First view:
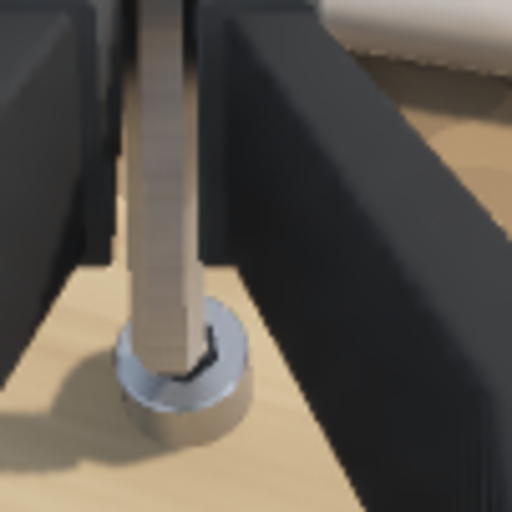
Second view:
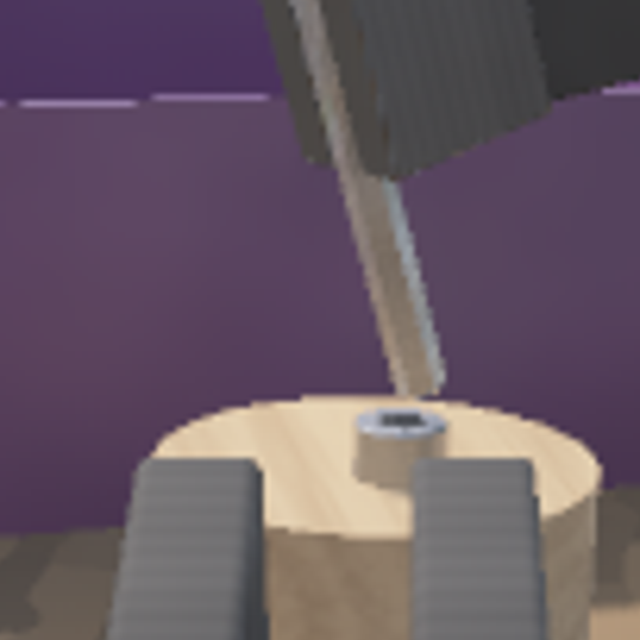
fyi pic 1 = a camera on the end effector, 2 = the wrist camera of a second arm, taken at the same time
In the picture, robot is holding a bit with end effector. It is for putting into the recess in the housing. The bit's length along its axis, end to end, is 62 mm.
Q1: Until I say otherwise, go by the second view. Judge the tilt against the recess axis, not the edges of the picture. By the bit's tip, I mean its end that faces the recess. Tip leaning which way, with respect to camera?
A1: Away from the camera.
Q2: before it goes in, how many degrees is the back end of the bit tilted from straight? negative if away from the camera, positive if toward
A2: +6°
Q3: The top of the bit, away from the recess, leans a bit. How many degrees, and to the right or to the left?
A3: 16° to the left
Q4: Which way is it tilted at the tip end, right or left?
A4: right
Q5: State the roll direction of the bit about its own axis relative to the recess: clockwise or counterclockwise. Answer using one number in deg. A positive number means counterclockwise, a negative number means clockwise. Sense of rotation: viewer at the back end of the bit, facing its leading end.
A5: +21
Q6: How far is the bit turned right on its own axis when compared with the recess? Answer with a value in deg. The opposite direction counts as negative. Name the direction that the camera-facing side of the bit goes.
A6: +21
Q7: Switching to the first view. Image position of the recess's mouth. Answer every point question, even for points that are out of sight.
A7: [181, 349]
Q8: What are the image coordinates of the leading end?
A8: [168, 353]
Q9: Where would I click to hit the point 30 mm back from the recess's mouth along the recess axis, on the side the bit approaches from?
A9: [150, 176]
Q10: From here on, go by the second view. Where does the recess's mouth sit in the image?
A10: [401, 420]
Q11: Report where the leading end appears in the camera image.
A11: [422, 389]
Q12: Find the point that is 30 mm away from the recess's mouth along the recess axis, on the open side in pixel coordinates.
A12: [408, 198]
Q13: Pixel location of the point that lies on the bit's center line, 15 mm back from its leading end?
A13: [395, 285]
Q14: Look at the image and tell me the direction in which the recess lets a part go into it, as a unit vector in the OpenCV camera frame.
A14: [-0.03, 0.93, 0.37]
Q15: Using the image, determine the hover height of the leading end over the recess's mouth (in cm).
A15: 0.4
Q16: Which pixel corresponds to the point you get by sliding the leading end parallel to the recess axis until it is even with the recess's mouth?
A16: [421, 419]
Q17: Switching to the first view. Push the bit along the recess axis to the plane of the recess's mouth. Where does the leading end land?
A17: [172, 374]
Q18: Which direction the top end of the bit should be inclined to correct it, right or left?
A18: It should be inclined to the left.
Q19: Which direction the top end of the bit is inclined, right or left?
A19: It is inclined to the right.
